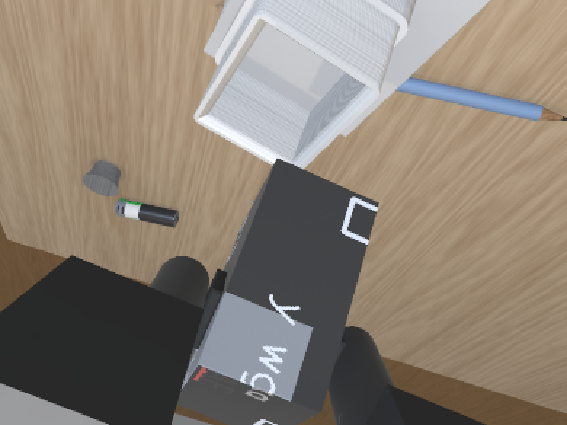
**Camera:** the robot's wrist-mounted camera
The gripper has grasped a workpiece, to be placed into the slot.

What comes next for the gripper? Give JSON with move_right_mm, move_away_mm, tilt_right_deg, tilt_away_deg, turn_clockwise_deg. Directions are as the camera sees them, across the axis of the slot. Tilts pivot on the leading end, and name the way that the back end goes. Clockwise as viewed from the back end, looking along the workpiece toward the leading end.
{"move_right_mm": -15.3, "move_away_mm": -10.0, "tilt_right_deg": 0, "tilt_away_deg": 0, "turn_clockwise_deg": 10}
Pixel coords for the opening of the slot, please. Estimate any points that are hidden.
(278, 106)
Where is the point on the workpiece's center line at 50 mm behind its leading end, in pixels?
(238, 405)
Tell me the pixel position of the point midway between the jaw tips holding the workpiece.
(266, 318)
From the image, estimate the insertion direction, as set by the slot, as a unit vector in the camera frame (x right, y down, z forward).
[0.30, -0.84, 0.45]
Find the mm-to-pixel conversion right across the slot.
4.0
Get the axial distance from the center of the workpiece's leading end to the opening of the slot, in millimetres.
22 mm
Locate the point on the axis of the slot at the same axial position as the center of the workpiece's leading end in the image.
(251, 173)
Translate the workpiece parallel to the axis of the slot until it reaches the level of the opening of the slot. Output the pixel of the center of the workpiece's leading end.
(325, 151)
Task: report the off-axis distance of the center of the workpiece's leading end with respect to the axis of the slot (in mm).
18 mm
